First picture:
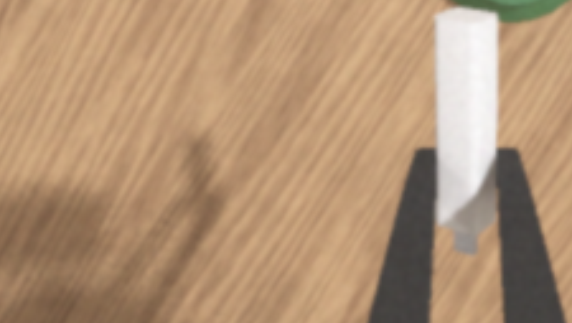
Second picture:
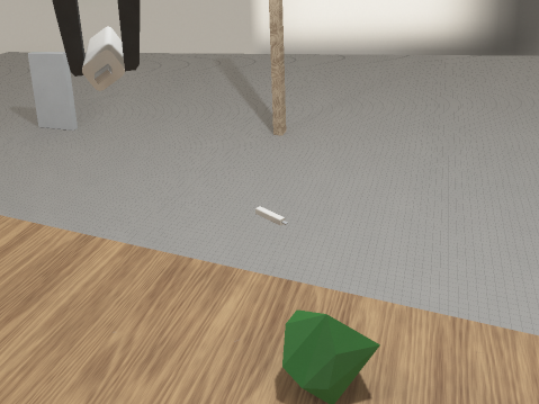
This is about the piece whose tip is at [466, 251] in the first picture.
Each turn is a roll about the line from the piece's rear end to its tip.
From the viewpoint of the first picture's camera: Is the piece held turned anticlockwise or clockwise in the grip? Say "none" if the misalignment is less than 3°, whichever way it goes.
clockwise
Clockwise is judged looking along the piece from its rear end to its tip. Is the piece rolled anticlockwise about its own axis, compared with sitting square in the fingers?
no
